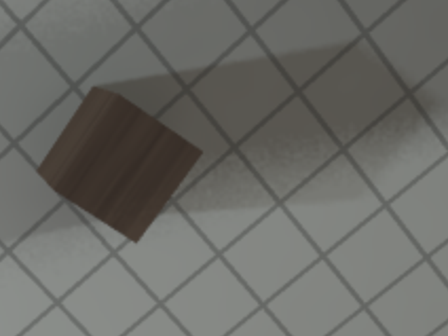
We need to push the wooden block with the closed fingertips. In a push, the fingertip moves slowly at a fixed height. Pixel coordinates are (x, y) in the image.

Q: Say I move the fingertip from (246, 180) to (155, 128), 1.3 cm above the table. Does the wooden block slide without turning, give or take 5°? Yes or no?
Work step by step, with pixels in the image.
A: In the image, it goes mostly left.
The center of mass is at (114, 162). Projected to the push's height, it's at (109, 159).
The push's line passes above the center of mass.
Pushing left, above the center of mass, turns it counterclockwise.
Answer: No
